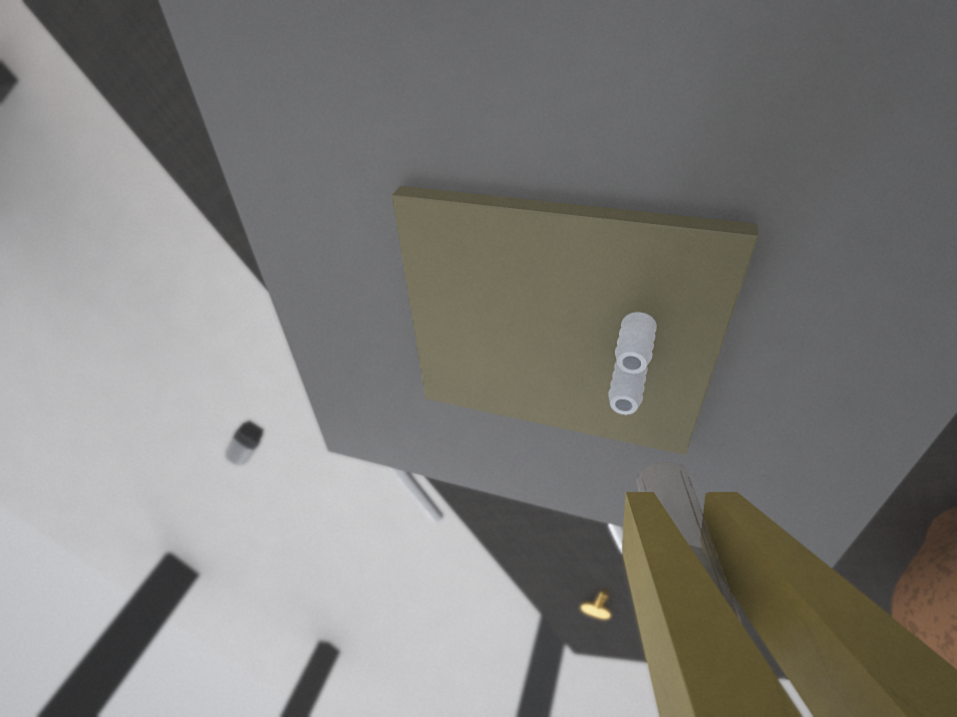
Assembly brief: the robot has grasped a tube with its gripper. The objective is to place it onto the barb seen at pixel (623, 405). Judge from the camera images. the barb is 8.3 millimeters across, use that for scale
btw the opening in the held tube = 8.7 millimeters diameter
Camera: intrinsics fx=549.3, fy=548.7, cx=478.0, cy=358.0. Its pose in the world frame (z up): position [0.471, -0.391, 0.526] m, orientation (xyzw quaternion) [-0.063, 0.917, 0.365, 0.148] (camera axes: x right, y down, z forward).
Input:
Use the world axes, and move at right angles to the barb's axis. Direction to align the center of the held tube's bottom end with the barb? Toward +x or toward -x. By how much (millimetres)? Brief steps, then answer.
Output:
Move to the right ≈ -10.8 mm, along [-0.99, -0.11, 0.00]
Move away from the viewer ≈ -6.4 mm, along [-0.11, 0.99, 0.00]
x: -10.8 × -0.99 + -6.4 × -0.11 = 11.4 mm
=> +x, 11.4 mm

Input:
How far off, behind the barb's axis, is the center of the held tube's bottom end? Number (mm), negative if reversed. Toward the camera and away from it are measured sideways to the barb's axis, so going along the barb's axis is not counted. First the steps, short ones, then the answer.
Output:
Leading end at (662, 477), barb at (623, 405)
Gap along the axis ≈ 14.3 mm
Pushed straight on, it lands at (667, 430)
Its miss has a component of 17.9 px away from the viewer
Scale that way ≈ 2.8 px/mm
Offset = 17.9 / 2.8 = 6.4 mm
=> 6.4

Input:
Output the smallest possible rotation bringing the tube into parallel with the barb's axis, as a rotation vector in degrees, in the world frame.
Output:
[-2, 19, 0]

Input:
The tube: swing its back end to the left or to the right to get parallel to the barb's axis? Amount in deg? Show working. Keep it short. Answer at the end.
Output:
Leading end at (662, 477)
10 mm back along its center line: (673, 515)
If it were straight, that would be at (657, 514)
The difference has a component of 16.0 px to the right
At about 5.01 px/mm, that's 16.0 / 5.01 = 3.2 mm
Its back end leans asin(3.2 / 10) = 19° that way, so its leading end points to the left
=> left, 19°
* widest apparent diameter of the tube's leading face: 52 px
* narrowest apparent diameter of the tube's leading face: 30 px
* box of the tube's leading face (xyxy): [636, 461, 688, 492]
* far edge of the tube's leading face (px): (659, 492)
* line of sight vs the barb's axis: 46°
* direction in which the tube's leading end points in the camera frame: [0.00, -0.66, 0.75]
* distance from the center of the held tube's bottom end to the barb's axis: 12.6 mm
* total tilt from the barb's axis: 19°
